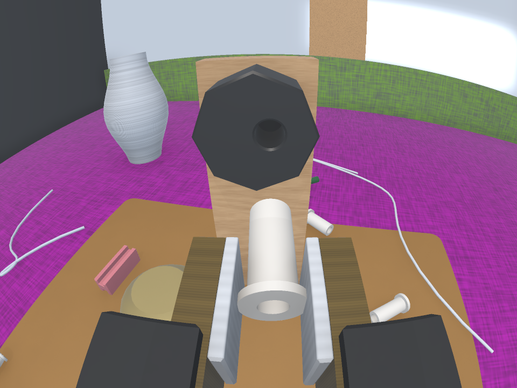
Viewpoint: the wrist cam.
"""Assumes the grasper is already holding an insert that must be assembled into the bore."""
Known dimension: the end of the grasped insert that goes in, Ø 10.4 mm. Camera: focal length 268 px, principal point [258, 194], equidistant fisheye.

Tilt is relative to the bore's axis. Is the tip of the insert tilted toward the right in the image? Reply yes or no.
no
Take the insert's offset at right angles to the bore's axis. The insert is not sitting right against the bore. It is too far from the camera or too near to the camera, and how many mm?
Too far from the camera, by 8 mm.
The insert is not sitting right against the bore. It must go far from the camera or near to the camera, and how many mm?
Near to the camera, by 8 mm.
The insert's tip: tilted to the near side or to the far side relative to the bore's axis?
near side
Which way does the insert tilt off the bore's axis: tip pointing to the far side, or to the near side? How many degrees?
7° to the near side
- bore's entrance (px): [269, 135]
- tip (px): [270, 214]
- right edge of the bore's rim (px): [285, 135]
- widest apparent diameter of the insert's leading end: 41 px
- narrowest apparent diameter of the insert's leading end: 29 px
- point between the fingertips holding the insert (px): [272, 264]
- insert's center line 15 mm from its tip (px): [272, 262]
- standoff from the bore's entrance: 36 mm
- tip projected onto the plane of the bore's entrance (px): [270, 154]
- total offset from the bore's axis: 8 mm
